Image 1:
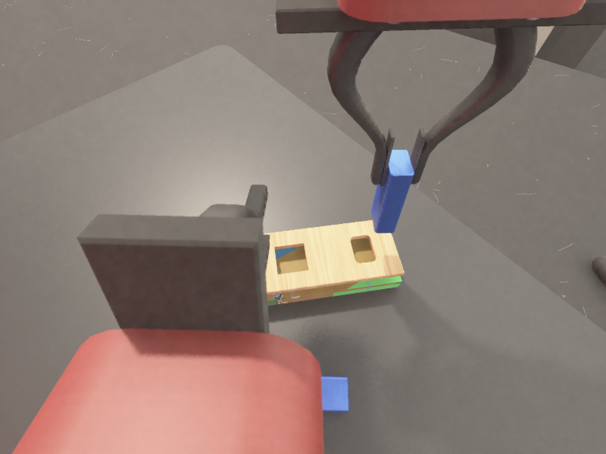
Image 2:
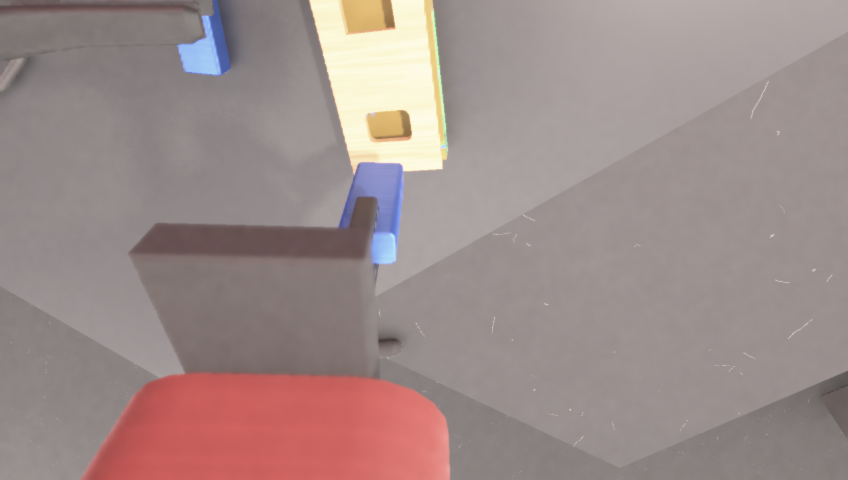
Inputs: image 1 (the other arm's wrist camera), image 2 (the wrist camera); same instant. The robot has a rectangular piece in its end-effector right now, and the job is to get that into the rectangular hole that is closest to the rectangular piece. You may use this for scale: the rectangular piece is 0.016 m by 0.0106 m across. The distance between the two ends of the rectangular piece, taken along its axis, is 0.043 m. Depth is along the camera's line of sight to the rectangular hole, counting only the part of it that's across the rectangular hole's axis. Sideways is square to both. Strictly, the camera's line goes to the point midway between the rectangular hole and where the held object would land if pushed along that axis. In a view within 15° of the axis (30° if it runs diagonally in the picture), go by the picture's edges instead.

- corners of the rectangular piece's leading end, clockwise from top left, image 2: (358, 162), (402, 163), (402, 188), (360, 187)
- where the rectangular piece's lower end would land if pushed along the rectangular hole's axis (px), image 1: (372, 245)
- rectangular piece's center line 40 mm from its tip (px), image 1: (397, 166)

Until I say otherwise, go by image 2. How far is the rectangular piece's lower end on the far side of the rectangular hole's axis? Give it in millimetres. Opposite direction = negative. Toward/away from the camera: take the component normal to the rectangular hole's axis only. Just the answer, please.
4.6

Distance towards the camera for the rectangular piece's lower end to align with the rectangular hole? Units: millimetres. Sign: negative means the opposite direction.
4.6

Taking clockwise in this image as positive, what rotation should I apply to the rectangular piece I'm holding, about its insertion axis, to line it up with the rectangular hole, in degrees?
-8°

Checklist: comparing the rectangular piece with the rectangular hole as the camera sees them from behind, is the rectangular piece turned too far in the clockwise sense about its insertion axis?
Yes

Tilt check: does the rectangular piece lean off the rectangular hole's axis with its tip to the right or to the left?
left
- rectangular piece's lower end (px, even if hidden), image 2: (380, 175)
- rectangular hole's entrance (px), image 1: (363, 248)
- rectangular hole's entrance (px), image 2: (388, 126)
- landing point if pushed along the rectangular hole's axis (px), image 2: (393, 141)
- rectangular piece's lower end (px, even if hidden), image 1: (382, 221)

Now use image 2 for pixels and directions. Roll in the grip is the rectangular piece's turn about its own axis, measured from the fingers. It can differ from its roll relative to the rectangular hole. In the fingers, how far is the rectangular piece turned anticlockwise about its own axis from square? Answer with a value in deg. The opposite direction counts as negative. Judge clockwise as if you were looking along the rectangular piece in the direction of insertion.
0

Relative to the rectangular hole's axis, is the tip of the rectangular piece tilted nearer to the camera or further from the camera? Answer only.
further

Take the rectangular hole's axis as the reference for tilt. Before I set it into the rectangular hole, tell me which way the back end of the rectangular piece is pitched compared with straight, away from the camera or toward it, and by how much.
Toward the camera by 4°
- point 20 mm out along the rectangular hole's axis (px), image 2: (378, 149)
